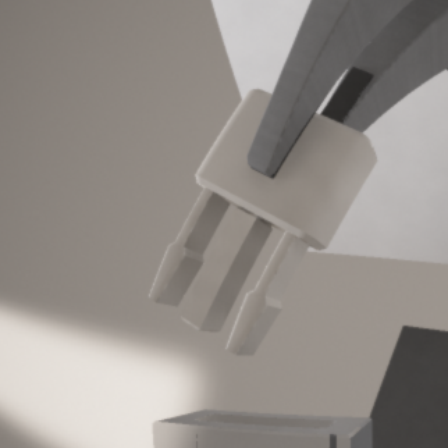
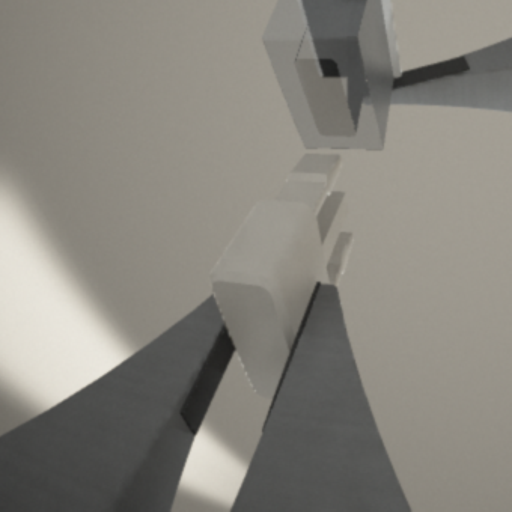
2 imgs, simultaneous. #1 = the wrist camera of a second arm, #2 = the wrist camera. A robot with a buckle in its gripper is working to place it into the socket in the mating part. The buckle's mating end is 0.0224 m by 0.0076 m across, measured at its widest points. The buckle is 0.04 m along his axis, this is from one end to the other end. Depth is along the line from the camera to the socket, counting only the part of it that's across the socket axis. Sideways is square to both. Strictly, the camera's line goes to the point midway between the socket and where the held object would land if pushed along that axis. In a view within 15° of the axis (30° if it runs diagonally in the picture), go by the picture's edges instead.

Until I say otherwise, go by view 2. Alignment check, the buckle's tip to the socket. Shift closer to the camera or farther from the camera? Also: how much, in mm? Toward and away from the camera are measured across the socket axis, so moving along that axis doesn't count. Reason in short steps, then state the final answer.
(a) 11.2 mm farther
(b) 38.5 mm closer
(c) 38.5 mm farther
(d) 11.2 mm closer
View 2: tip at [329, 199], socket at [326, 100]
View 1: tip at [199, 326], socket at [264, 421]
Let g be the gap along the axis, d the offset away from view 2's camera, and s the offset to the right in view 2
s ≈ 4.6 mm
In view 2 it looks 18.9 mm out along the axis: 0.78 g + 0.63 d - 0.02 s = 18.9
In view 1 it looks -11.4 mm across the axis (right is positive): -0.74 d - 0.67 s = -11.4
Solving: g = 15.3 mm, d = 11.2 mm
Answer: d
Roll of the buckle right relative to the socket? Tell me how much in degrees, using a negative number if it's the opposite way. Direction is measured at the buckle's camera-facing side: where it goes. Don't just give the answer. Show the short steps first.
Across its tip, its midline runs from [311, 198] to [347, 200]
Matched to the socket, that would run from [311, 198] to [347, 200]
So it's rolled about 0°
Answer: 0
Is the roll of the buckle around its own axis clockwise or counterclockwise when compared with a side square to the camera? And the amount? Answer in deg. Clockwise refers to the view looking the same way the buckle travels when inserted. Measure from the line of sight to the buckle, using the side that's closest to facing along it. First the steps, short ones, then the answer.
Across its tip, its midline runs from [311, 198] to [347, 200]
Square to the camera, that would run from [312, 190] to [346, 208]
So it's rolled about 29° counterclockwise
Answer: 29° counterclockwise
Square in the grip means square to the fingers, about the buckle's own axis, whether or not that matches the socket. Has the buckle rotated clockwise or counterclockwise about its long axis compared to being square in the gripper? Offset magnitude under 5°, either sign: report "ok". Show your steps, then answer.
Across its tip, its midline runs from [311, 198] to [347, 200]
Square in the fingers, that would run from [311, 198] to [347, 200]
So it's rolled about 0°
Answer: ok
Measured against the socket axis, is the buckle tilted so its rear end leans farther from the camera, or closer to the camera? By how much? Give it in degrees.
26° closer
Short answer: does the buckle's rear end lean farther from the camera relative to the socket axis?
No
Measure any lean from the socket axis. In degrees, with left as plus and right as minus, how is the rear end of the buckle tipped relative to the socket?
+10°
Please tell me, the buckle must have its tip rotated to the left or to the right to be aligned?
To the left.
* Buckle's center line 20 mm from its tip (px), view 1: [253, 220]
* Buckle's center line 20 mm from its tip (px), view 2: [300, 261]
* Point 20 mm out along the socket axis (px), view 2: [306, 186]
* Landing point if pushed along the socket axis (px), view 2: [341, 137]
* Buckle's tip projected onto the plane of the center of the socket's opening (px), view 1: [200, 416]
